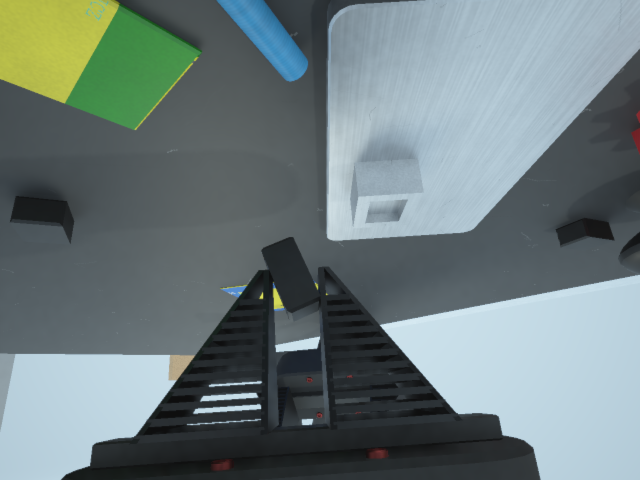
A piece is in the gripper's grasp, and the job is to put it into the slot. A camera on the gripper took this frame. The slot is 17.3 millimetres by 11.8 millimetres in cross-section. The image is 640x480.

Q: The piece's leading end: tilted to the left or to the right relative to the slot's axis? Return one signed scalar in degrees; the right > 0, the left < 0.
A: -21
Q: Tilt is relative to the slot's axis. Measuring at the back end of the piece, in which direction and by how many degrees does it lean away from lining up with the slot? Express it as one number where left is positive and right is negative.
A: -21°
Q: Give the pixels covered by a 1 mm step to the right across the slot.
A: 3.0
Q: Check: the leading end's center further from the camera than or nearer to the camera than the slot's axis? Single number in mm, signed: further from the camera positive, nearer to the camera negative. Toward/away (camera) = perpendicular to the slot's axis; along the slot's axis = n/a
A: -4.7
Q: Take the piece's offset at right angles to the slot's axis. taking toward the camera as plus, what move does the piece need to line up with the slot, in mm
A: -4.7 mm
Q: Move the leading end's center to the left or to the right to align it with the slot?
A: Right
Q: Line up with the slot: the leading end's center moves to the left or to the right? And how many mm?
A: 35.3 mm right
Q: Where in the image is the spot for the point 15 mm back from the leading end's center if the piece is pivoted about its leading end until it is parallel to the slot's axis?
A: (279, 297)
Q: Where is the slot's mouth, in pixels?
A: (385, 212)
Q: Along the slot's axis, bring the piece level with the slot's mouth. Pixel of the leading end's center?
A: (277, 215)
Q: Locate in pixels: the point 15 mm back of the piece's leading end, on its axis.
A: (297, 293)
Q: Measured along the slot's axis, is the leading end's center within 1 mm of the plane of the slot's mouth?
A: No
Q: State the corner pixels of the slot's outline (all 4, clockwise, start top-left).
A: (370, 201), (408, 199), (398, 221), (365, 223)
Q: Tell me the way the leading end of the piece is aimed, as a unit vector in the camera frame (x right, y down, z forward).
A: [-0.42, -0.85, 0.32]
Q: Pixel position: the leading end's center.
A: (278, 250)
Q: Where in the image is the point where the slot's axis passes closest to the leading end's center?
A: (389, 246)
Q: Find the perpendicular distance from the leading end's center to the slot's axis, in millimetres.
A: 35.6
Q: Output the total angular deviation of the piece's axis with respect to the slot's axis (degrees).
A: 21
